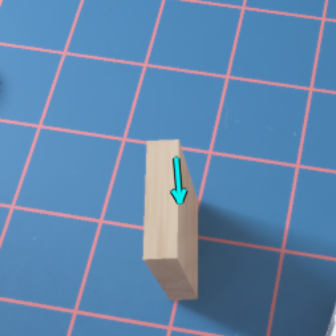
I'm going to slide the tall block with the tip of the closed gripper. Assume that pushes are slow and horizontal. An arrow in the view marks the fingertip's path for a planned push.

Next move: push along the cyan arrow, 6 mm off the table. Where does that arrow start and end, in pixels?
From [176, 159] to [179, 201]

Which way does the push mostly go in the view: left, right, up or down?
down

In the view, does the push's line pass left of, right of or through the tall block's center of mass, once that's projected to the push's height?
Through it

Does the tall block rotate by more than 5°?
No
